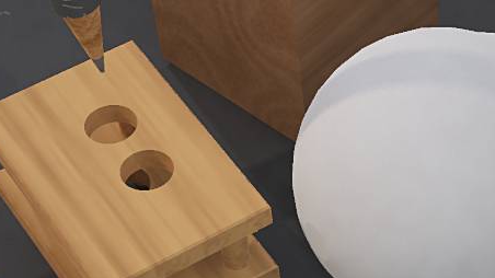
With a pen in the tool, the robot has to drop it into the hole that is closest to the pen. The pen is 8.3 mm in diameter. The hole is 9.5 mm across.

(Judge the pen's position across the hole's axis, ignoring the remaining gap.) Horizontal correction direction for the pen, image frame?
left
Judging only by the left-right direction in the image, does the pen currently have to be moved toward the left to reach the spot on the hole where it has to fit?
Yes
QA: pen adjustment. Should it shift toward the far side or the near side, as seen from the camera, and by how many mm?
Far side, 2 mm
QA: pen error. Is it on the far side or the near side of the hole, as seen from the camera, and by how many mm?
Near side, 2 mm
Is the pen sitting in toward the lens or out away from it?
in
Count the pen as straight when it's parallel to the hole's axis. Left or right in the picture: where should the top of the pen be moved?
Right
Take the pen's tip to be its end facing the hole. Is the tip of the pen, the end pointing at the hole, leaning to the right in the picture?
Yes
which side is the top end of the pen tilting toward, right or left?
left
